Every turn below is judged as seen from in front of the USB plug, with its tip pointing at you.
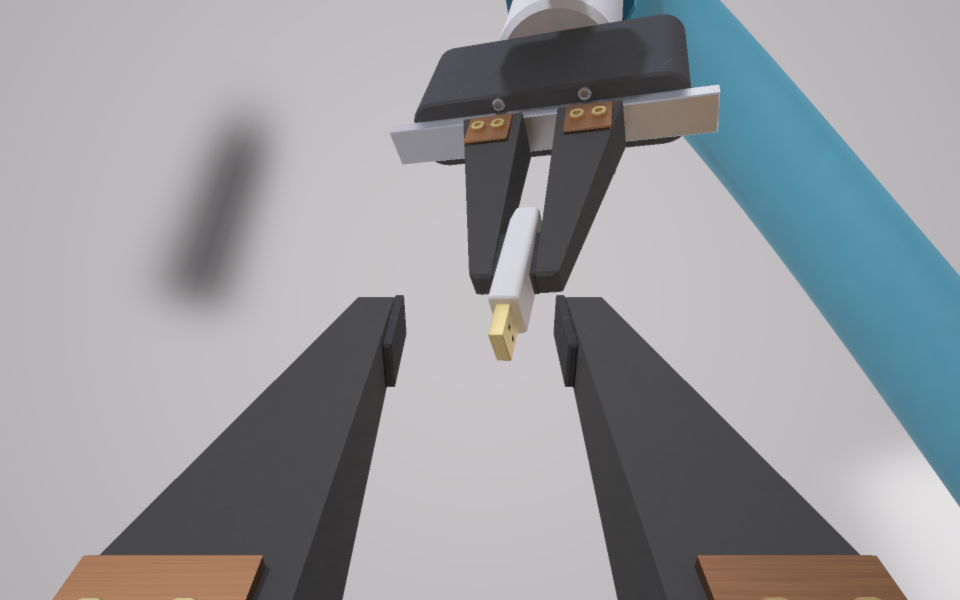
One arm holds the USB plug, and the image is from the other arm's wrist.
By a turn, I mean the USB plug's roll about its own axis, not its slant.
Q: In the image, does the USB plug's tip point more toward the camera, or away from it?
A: Toward
